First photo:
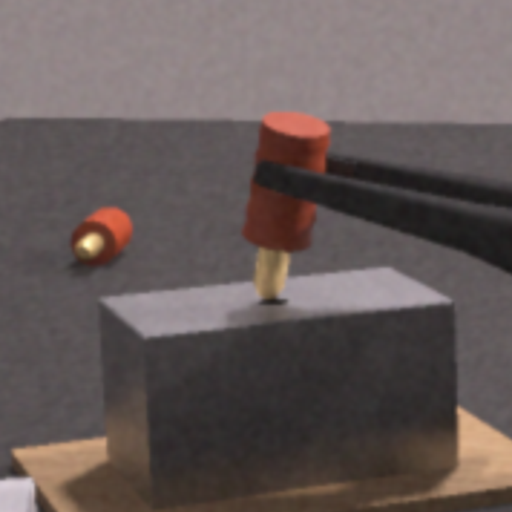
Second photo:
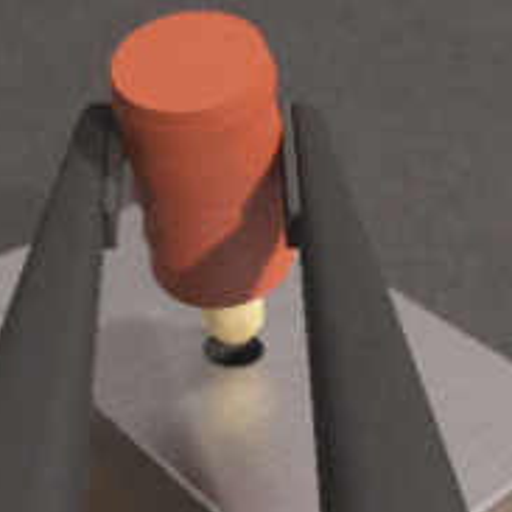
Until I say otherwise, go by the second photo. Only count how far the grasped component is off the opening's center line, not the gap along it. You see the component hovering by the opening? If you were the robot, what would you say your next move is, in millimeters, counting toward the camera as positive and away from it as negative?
+1.8 mm
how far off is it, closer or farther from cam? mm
farther, 1.8 mm
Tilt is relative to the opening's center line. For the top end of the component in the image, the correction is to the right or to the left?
right
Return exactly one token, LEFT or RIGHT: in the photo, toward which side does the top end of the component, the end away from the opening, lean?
LEFT
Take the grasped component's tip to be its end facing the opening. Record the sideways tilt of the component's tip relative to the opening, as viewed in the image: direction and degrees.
Right, 7°
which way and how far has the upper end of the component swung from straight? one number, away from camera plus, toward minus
-15°
